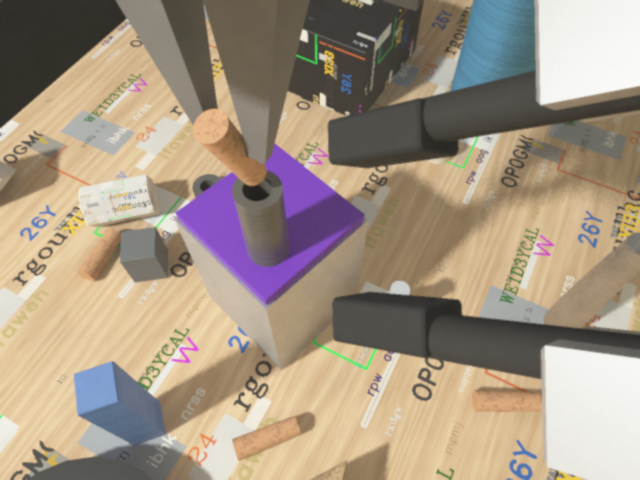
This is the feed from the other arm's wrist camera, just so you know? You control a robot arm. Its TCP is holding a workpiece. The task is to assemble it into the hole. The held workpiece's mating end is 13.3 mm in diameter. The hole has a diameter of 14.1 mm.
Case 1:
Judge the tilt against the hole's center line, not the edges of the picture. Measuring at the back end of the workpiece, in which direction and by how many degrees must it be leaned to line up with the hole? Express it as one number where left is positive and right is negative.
-16.7°

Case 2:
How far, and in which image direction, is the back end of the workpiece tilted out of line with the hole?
16.7° to the left

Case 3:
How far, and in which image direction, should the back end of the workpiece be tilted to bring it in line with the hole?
16.7° to the right

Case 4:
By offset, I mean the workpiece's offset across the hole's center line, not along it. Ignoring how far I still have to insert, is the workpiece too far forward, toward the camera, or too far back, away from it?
It's too far back.

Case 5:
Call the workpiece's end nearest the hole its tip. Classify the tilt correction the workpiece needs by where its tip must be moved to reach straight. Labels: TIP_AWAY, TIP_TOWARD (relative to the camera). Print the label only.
TIP_TOWARD

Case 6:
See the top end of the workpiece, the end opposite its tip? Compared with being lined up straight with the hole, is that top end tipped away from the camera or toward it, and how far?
Toward the camera, 11.7 degrees.

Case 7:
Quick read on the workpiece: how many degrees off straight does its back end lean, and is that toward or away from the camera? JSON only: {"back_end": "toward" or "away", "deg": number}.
{"back_end": "toward", "deg": 11.7}
